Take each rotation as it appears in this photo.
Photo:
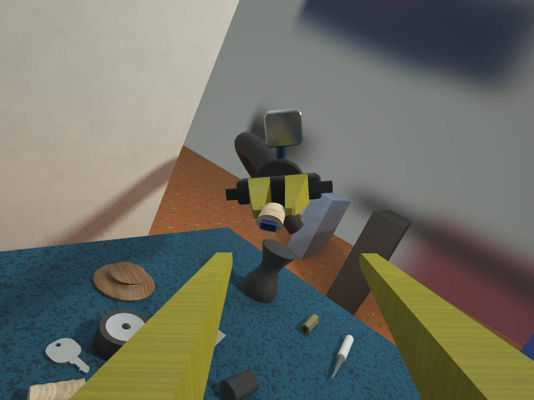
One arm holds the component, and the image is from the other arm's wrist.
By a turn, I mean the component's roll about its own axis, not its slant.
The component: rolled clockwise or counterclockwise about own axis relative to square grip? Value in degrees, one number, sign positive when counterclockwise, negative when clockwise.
-15.4
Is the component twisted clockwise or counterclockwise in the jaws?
Clockwise
